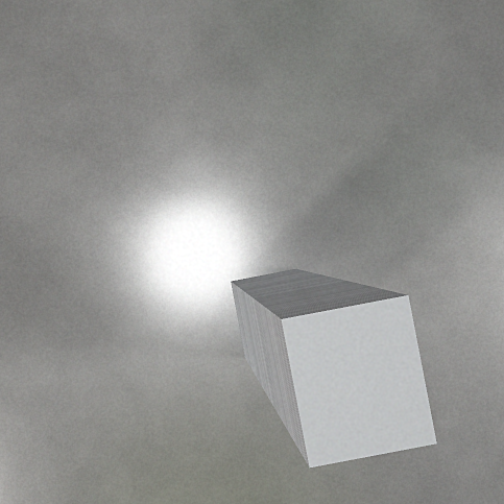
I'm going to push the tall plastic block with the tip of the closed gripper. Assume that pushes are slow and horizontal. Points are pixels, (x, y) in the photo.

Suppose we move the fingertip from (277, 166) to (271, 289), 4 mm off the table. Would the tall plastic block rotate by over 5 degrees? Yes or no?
No

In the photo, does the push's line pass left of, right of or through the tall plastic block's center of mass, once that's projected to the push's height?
Through it

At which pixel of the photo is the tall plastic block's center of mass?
(300, 336)

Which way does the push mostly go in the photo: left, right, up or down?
down
